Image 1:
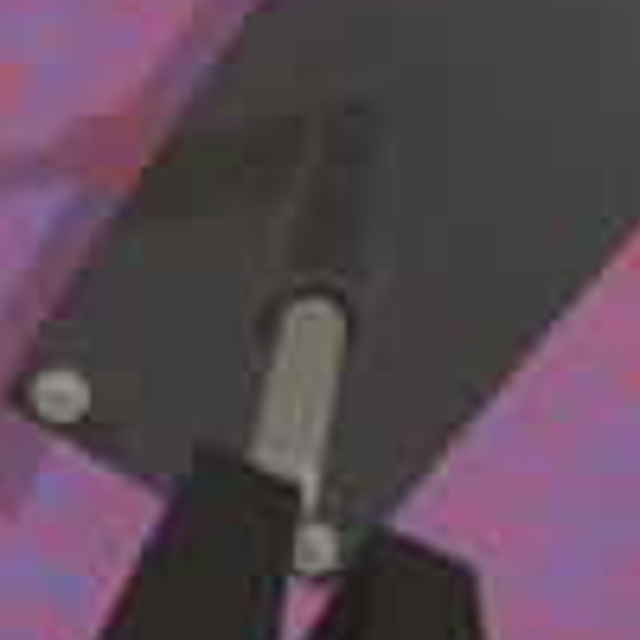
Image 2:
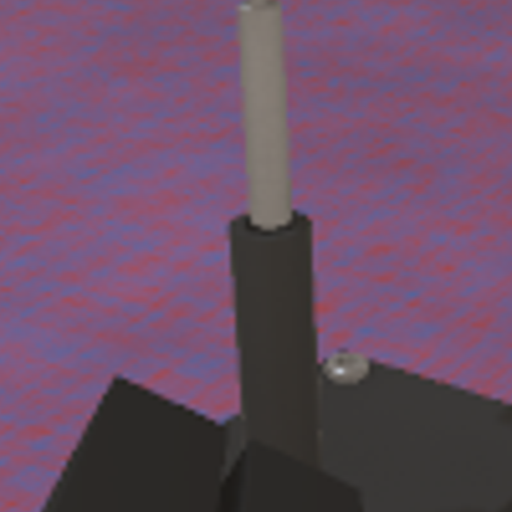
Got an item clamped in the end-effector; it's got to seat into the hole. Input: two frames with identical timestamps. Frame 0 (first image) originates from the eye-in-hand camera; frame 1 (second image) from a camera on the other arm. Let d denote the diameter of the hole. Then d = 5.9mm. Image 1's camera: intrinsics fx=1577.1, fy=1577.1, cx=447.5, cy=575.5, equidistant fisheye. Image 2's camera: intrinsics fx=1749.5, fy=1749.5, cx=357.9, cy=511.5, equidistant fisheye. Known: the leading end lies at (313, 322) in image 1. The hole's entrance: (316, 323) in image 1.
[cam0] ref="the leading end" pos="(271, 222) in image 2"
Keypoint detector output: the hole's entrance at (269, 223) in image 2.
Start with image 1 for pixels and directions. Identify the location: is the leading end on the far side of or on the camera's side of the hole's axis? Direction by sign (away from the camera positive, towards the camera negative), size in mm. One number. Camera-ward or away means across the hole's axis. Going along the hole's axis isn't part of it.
-0.1
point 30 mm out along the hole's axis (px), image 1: (276, 535)
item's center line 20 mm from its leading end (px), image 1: (288, 451)
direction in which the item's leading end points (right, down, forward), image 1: [0.01, -0.56, 0.83]
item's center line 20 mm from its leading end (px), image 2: (261, 48)
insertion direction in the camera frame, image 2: [0.03, 0.85, 0.53]
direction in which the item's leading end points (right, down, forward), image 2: [0.03, 0.85, 0.53]
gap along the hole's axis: 0.2 mm
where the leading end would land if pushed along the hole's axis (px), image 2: (271, 224)
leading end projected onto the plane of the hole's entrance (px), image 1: (314, 321)
